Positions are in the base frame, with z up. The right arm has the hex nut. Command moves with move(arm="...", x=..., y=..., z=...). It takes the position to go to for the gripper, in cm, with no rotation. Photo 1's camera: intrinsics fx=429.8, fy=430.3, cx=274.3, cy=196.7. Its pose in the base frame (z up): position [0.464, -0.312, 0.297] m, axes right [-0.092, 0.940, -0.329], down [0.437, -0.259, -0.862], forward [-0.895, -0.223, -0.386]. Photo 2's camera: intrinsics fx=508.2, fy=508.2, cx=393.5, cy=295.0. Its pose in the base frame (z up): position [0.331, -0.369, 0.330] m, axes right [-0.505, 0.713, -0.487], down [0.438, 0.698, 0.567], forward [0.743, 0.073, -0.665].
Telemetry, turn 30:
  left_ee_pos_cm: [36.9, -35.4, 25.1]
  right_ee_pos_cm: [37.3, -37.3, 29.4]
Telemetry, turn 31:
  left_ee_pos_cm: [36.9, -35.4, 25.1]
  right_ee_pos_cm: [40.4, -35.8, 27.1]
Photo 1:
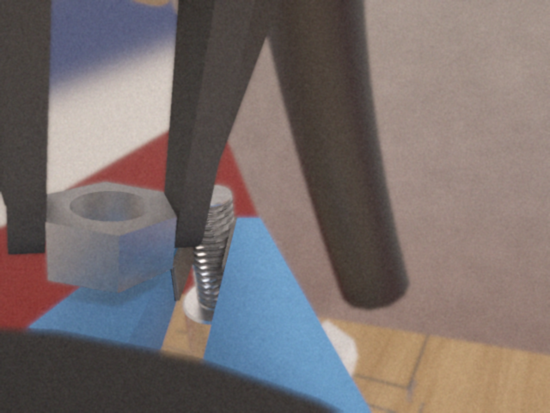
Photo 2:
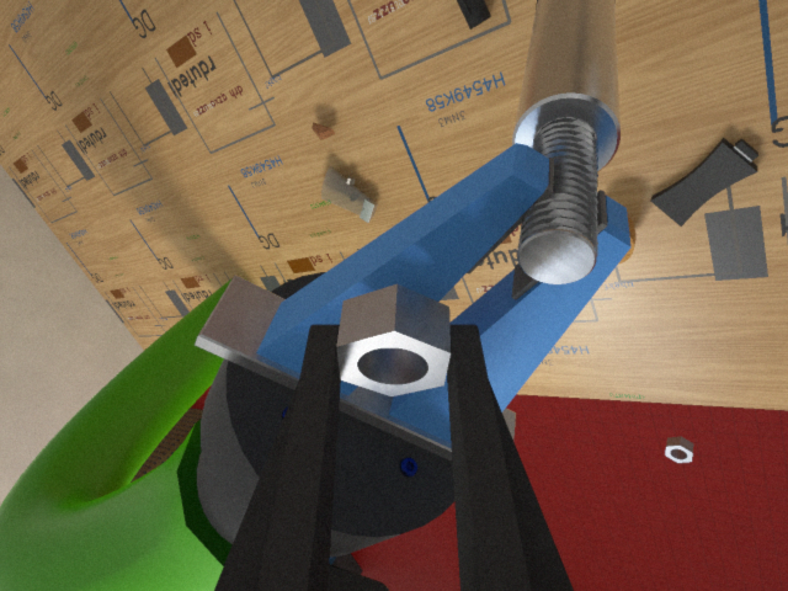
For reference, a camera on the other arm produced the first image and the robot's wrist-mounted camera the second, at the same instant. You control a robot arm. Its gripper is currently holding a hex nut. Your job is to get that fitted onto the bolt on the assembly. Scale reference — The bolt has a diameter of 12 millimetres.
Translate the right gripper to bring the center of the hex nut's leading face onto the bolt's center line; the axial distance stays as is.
move(arm="right", x=37.3, y=-34.8, z=26.8)
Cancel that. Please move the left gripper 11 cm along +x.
move(arm="left", x=47.9, y=-35.4, z=25.1)
